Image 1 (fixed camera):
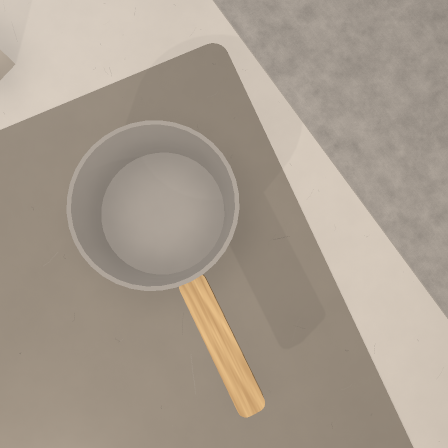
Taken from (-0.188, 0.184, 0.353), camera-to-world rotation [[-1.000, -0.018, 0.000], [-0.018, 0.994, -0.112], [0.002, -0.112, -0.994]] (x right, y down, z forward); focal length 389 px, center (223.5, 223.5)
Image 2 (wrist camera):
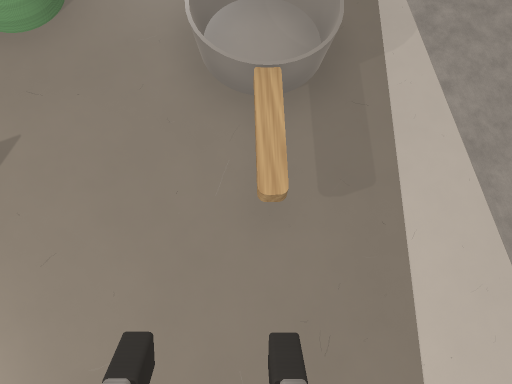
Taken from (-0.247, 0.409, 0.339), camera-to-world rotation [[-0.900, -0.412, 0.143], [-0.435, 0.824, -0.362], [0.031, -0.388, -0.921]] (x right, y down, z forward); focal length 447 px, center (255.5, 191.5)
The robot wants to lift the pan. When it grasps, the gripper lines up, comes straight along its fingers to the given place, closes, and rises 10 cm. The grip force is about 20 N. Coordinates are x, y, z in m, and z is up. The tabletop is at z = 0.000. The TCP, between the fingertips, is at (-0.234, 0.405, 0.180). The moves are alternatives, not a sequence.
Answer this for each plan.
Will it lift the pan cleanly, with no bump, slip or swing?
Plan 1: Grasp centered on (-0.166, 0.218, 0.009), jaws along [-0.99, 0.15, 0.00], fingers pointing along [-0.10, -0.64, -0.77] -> No.
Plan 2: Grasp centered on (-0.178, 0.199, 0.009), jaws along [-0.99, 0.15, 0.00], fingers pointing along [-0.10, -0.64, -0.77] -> No.
